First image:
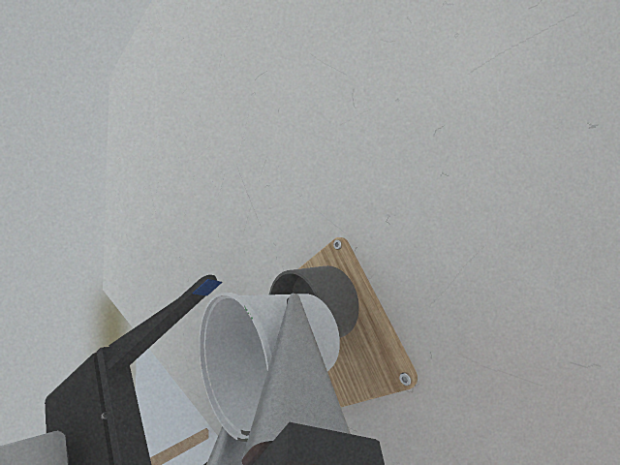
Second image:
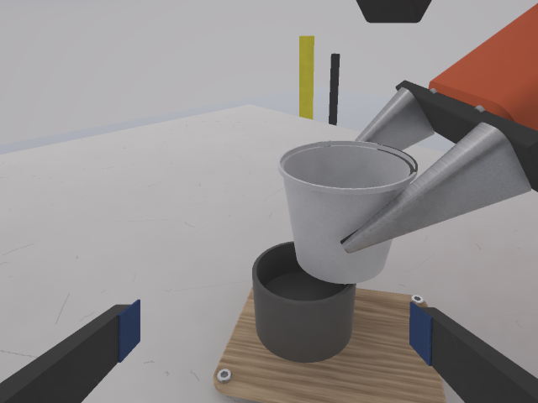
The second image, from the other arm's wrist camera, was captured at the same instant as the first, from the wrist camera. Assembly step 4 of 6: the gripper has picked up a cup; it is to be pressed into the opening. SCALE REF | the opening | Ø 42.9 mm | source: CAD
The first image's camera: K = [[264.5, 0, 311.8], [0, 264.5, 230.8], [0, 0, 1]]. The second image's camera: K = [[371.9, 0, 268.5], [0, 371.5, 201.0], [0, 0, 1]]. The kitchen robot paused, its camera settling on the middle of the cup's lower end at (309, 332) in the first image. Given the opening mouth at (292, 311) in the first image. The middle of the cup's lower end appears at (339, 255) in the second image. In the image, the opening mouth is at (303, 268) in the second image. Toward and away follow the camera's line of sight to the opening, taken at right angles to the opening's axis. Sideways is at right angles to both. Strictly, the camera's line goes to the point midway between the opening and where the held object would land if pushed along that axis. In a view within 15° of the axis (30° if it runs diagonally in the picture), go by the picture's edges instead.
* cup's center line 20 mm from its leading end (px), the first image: (279, 343)
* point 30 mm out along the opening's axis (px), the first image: (246, 323)
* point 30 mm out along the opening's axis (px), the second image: (304, 209)
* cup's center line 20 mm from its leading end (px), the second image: (342, 217)
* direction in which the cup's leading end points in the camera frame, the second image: [0.04, 0.89, 0.45]
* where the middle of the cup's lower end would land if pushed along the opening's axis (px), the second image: (339, 260)
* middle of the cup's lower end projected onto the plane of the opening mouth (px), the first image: (312, 331)
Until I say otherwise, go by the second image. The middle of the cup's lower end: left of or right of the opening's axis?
right
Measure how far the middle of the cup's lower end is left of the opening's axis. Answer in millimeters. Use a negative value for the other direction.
-16
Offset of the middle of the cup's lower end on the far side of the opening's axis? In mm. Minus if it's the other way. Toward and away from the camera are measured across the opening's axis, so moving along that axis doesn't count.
+8
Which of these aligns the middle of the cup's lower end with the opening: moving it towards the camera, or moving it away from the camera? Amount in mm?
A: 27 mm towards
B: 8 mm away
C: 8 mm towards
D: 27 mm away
C
